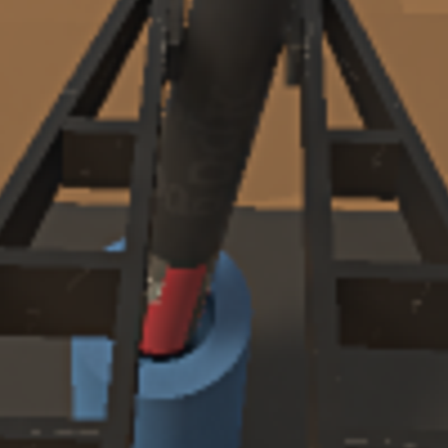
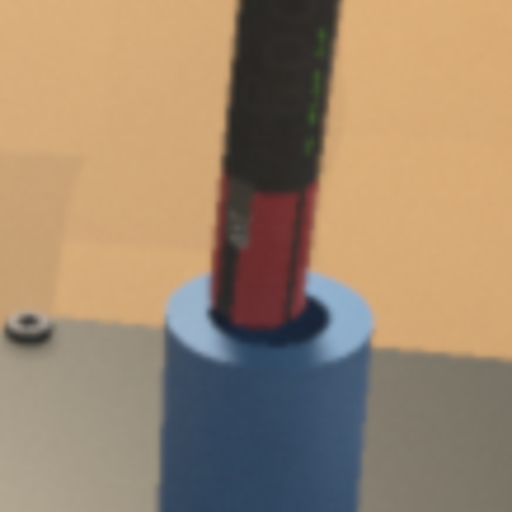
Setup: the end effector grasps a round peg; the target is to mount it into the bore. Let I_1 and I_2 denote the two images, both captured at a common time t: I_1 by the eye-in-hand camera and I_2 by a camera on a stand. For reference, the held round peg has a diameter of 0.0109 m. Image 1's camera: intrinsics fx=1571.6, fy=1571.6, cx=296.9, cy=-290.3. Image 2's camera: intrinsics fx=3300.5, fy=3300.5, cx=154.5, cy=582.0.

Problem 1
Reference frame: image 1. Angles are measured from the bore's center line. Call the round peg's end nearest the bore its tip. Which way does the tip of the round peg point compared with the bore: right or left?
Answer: Left
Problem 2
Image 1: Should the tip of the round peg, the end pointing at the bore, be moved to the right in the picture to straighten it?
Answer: Yes
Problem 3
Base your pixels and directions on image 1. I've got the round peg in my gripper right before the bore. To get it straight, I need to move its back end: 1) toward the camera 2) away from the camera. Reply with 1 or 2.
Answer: 1
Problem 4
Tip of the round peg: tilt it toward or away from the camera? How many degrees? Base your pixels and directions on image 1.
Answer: Away, 3°
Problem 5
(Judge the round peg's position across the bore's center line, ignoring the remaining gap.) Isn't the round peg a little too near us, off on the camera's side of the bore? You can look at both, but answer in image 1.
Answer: Yes
